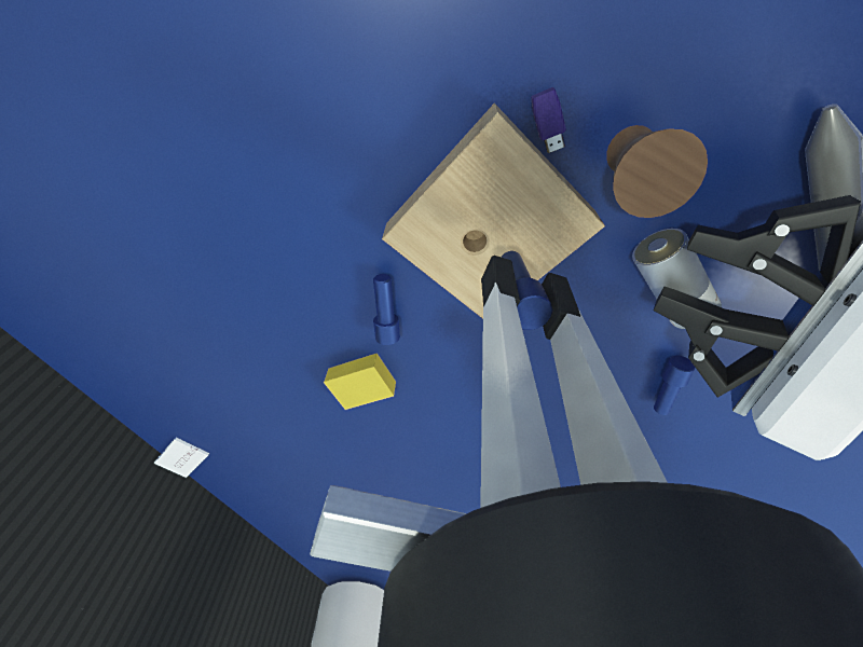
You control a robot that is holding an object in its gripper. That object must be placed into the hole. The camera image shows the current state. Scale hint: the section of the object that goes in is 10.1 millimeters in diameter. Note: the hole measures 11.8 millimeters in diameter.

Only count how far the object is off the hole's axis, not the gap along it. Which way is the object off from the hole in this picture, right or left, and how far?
Right, 14.9 mm
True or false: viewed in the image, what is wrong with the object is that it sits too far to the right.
True
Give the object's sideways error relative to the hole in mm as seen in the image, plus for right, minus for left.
+14.9 mm
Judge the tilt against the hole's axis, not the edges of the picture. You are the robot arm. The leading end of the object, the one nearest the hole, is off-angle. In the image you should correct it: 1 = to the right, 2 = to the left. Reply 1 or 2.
1
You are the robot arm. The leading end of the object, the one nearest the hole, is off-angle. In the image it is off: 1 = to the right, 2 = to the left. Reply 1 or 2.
2
